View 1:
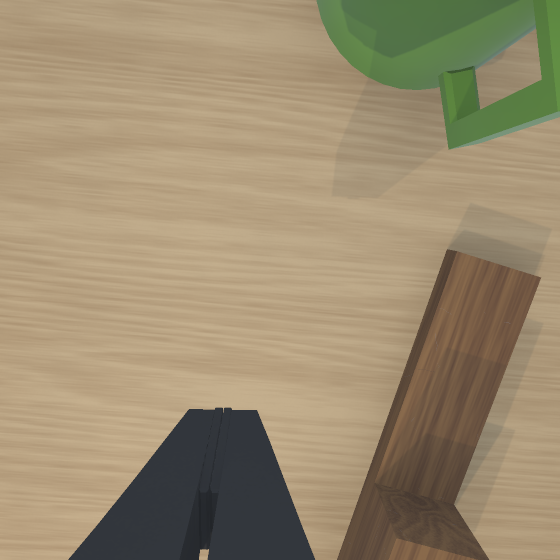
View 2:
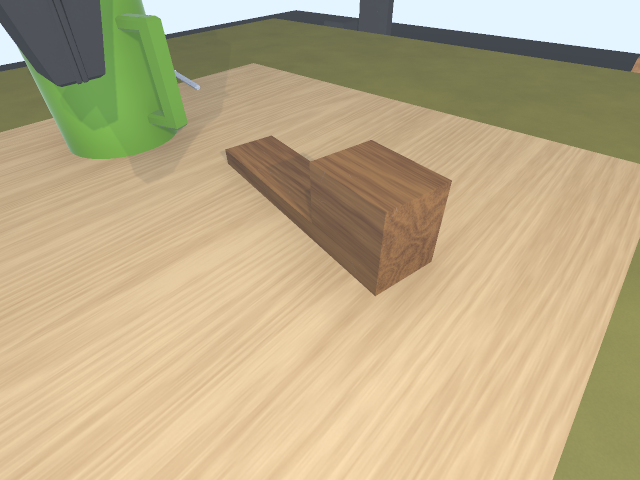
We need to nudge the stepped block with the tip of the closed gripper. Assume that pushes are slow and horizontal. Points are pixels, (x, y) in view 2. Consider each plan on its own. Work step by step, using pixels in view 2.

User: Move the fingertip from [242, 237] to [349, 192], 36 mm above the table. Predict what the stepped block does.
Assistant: Center of mass: [338, 199]
Looking along the push, its line passes 20 mm right of the center of mass.
Pushing on the right turns it counterclockwise.
Answer: It slides, and turns counterclockwise by about 15° (seen from above).

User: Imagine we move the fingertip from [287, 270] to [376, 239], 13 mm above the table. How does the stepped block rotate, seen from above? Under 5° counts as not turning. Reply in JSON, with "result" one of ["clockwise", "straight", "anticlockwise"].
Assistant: Center of mass: [338, 199]
Looking along the push, its line passes 33 mm right of the center of mass.
Pushing on the right turns it counterclockwise.
Answer: {"result": "anticlockwise"}
